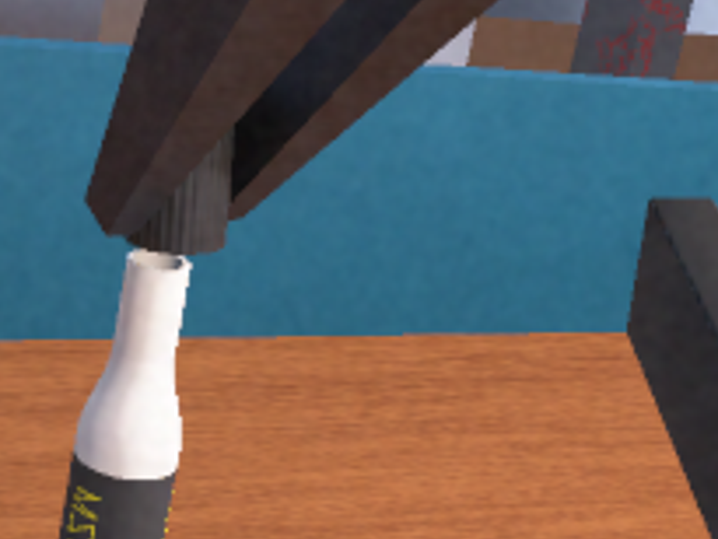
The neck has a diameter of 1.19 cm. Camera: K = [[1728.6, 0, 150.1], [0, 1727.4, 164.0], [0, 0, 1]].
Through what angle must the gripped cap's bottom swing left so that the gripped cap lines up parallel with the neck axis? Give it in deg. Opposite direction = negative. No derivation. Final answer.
+6
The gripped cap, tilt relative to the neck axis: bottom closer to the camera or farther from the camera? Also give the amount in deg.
Closer, 2°
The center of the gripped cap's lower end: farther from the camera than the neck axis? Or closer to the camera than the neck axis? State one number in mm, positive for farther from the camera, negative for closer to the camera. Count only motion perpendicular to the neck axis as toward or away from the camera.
-2.3
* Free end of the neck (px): (159, 259)
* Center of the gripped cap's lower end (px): (174, 240)
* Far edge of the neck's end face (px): (160, 249)
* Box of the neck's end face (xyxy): [128, 248, 190, 271]
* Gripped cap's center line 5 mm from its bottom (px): (176, 214)
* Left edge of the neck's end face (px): (127, 254)
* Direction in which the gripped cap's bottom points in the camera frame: [-0.06, 0.97, 0.23]
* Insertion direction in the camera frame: [-0.16, 0.95, 0.27]
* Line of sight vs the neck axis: 71°
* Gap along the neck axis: 5.1 mm
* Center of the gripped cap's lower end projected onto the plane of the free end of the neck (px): (170, 265)
